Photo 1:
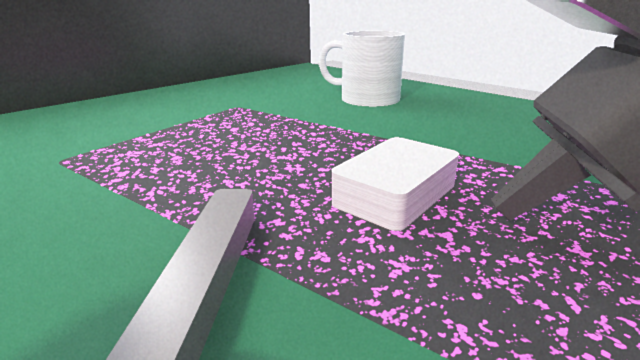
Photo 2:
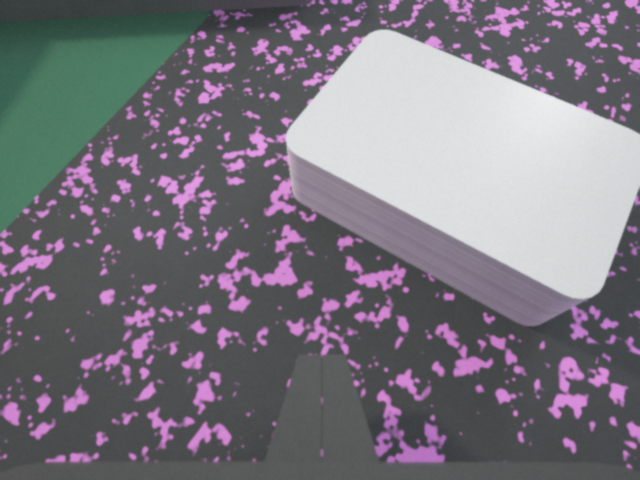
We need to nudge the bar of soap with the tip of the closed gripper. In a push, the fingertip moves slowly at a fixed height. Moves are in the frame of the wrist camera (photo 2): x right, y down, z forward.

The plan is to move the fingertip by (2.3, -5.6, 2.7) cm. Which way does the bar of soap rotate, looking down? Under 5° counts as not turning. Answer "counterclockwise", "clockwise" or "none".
clockwise

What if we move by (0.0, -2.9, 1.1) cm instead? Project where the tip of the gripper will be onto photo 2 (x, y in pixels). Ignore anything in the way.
(321, 260)
